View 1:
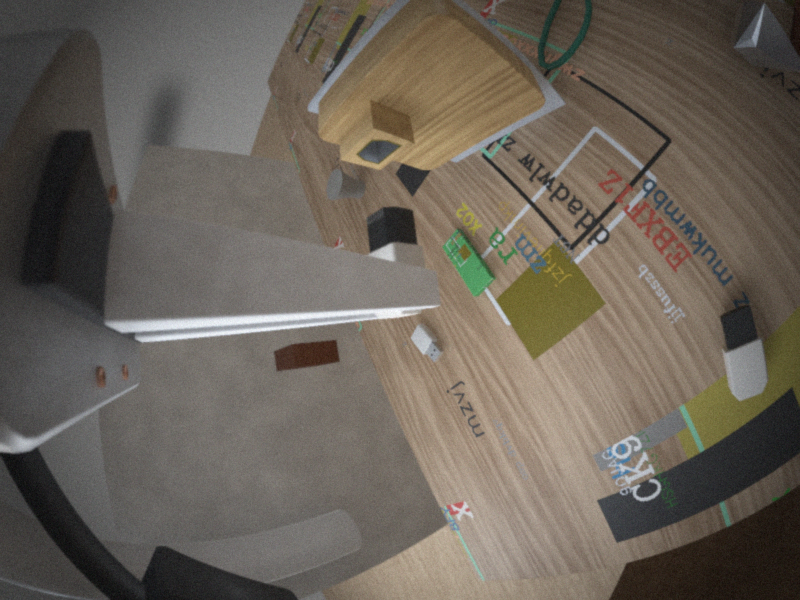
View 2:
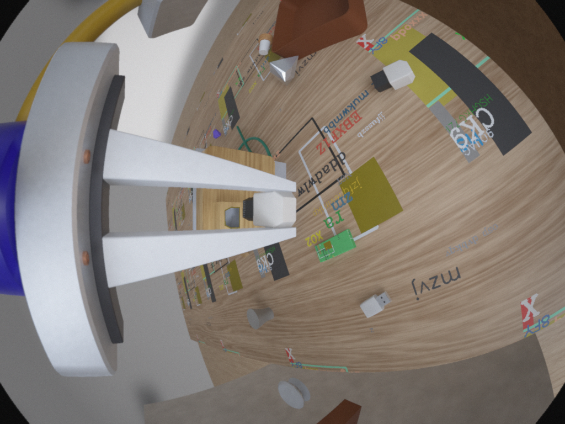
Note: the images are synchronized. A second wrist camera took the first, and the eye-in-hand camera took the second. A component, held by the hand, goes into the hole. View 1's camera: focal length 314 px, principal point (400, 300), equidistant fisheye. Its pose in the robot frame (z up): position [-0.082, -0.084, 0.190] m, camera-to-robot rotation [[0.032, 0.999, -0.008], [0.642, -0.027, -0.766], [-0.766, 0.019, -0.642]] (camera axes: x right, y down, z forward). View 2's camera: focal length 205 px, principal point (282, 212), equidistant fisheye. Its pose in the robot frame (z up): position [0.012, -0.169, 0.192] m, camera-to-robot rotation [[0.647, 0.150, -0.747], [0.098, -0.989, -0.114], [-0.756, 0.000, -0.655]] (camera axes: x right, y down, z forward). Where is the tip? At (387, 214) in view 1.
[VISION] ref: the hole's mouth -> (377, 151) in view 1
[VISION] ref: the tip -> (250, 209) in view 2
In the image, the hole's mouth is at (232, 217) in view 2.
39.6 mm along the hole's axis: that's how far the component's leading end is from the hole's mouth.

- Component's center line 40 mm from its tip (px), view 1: (398, 307)
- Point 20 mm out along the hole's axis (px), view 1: (381, 184)
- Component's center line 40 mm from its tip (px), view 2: (285, 209)
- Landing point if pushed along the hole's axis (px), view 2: (227, 209)
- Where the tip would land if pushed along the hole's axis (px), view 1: (378, 140)

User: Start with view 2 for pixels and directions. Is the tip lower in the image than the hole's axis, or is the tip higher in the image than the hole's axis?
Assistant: Higher

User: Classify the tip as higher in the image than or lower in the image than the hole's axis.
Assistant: Higher

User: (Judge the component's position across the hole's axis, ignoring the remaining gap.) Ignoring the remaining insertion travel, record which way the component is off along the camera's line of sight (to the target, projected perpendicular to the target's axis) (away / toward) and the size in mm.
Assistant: Toward, 5.0 mm

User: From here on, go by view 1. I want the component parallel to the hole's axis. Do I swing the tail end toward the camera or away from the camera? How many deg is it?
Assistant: Toward, 1°
